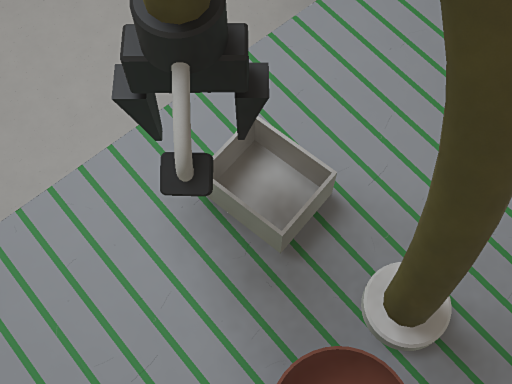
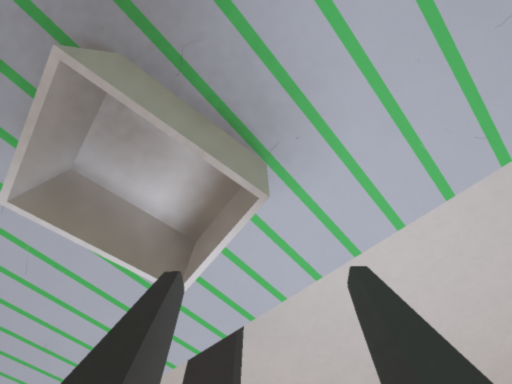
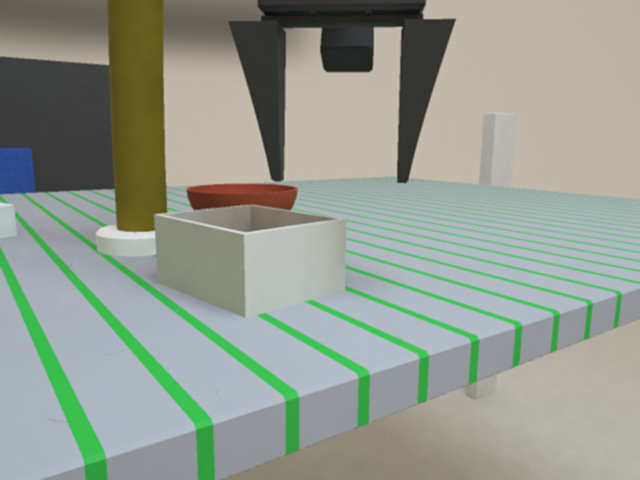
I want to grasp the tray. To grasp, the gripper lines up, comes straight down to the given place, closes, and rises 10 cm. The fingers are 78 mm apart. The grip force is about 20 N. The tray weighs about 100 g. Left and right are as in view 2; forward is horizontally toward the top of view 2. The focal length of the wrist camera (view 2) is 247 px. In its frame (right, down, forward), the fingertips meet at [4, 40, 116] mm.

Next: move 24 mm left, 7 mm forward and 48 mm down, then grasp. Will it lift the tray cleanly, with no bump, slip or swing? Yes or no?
Yes

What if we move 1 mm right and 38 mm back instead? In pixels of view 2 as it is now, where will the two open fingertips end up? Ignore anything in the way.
[193, 331] and [338, 328]

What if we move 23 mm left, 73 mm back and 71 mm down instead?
[189, 279] and [280, 277]

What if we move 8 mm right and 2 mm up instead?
[198, 282] and [367, 278]

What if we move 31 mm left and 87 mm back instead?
[151, 382] and [276, 380]
